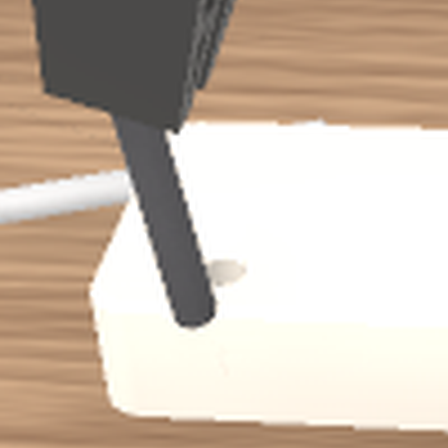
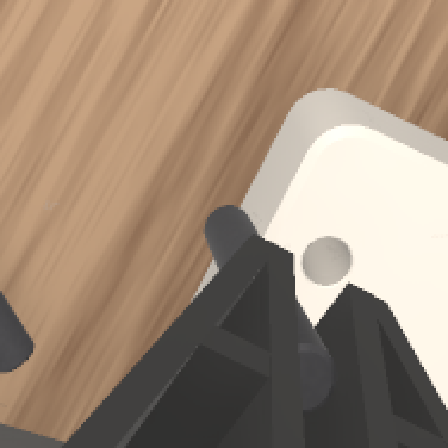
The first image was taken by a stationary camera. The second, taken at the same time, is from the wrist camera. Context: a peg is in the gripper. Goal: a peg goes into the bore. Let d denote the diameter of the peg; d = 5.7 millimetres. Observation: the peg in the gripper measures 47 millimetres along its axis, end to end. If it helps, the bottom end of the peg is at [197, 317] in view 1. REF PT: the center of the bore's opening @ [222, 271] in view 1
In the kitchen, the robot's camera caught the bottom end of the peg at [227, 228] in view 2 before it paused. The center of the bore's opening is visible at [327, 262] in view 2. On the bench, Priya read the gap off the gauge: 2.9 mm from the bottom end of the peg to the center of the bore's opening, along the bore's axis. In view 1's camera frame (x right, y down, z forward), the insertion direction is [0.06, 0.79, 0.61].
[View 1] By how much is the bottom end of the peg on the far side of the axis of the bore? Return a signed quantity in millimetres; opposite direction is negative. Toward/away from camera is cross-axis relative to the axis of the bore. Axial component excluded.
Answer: -13.4
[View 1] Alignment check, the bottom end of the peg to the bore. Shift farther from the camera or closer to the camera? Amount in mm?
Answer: farther, 13.4 mm
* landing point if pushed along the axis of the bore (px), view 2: [225, 219]
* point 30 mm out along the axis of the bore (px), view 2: [377, 385]
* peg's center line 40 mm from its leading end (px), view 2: [288, 349]
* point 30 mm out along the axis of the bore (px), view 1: [193, 72]
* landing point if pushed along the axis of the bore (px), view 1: [199, 335]
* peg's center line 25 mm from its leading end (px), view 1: [146, 149]
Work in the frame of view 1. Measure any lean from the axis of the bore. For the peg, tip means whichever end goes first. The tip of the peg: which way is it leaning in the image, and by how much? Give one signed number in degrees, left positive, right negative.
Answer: -7°
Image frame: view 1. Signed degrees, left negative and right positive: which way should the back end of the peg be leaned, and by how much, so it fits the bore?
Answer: +7°
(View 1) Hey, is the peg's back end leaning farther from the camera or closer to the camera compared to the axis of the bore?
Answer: farther
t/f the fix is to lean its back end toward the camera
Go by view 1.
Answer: true
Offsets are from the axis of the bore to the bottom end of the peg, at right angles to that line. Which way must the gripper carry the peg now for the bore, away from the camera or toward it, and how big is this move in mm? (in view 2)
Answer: Away from the camera, 9.6 mm.
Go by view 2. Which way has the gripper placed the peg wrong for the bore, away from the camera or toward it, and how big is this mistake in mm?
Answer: Toward the camera, 9.6 mm.
